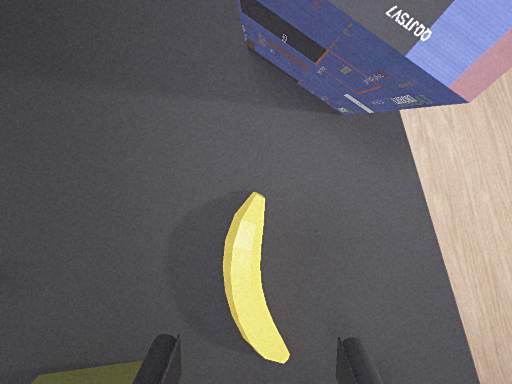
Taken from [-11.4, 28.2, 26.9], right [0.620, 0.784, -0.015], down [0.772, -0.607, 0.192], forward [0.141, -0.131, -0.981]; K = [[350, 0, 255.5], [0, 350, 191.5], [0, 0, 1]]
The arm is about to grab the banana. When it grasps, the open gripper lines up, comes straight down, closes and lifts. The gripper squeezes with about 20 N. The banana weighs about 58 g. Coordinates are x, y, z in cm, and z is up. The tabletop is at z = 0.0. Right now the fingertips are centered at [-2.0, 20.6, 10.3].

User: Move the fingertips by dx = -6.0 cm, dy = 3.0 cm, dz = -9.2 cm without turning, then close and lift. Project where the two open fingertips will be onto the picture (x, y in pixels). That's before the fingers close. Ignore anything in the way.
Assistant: [185, 197] and [295, 199]

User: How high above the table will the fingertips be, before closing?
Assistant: 1.1 cm

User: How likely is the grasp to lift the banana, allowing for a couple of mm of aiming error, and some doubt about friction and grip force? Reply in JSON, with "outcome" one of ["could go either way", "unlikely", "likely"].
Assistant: {"outcome": "unlikely"}

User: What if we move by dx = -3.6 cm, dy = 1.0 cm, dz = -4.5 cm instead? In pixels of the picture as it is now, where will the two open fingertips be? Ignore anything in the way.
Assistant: [172, 260] and [301, 262]
